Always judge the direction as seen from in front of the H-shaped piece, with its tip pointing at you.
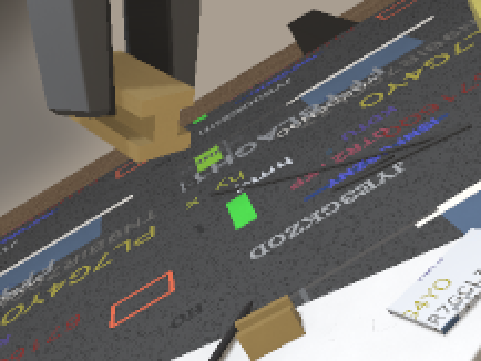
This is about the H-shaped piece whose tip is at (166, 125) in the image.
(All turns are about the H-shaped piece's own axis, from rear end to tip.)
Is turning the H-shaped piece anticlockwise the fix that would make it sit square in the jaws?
no
